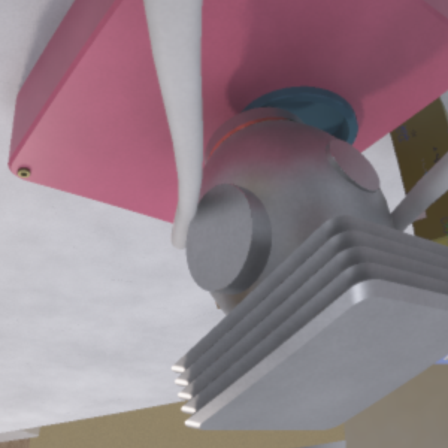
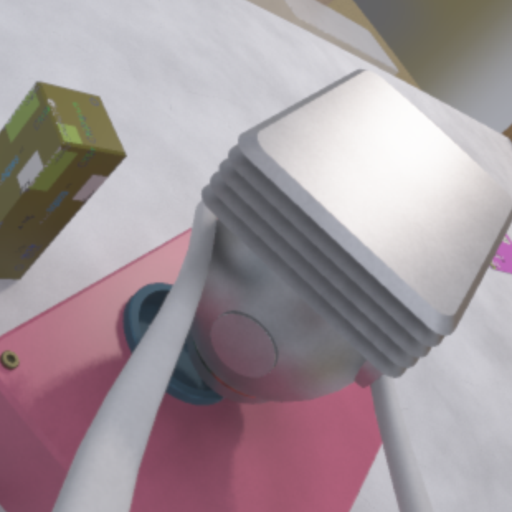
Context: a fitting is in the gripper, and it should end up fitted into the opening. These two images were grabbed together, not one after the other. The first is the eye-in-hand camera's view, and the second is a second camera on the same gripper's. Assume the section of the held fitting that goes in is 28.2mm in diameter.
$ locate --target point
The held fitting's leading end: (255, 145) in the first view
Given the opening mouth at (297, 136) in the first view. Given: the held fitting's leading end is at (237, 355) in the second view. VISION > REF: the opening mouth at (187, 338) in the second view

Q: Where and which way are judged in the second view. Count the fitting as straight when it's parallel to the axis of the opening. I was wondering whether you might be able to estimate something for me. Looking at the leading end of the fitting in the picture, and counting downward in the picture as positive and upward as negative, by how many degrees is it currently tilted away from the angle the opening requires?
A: +6°
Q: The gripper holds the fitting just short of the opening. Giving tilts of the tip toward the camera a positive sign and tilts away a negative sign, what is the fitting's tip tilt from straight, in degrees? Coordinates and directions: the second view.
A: -12°
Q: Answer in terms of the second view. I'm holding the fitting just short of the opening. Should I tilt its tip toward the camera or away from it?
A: Toward the camera.
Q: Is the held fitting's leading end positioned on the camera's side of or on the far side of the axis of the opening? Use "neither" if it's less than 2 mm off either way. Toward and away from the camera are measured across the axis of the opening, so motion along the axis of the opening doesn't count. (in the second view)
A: far side
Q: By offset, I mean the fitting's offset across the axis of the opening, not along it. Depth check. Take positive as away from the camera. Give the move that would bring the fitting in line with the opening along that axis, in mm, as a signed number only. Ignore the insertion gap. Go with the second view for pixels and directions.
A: -5.5
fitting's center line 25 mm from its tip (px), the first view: (286, 219)
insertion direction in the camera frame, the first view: [0.02, -0.92, 0.38]
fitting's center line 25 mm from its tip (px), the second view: (290, 298)
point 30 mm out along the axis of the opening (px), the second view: (270, 268)
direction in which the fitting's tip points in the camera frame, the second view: [-0.50, 0.68, 0.54]
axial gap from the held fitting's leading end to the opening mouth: 4.3 mm
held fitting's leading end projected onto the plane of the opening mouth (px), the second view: (226, 364)
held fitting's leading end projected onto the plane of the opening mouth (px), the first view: (253, 133)
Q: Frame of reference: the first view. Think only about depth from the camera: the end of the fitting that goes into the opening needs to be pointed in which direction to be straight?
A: Toward the camera
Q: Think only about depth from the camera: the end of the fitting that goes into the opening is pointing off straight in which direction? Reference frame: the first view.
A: Away from the camera
